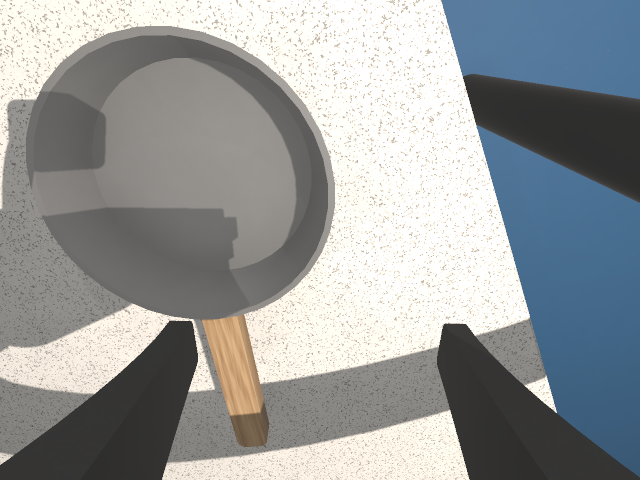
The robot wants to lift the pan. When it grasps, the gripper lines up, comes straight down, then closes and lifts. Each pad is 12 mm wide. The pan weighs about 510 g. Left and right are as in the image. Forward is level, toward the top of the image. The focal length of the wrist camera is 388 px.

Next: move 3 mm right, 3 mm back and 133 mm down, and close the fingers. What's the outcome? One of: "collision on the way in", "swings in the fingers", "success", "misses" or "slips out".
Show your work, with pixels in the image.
Open fingertips: (272, 179) and (376, 180)
Their height above the table: 24 mm
Way in: clear.
The fingers overlap it by 16 mm from their tips.
Width at the pads: 8 mm
Once gripped, the pads press on it about 10° from head-on.
Weight: about 510 g
Center of mass: (202, 196), 73 mm horizontally from the middle of where it's gripped
That's more twist than the pads can resist.
Answer: swings in the fingers

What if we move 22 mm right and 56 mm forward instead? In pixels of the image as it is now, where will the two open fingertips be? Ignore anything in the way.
(279, 77) and (616, 81)

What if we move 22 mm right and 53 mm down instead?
(300, 239) and (459, 240)

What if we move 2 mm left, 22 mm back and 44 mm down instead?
(234, 305) and (391, 307)
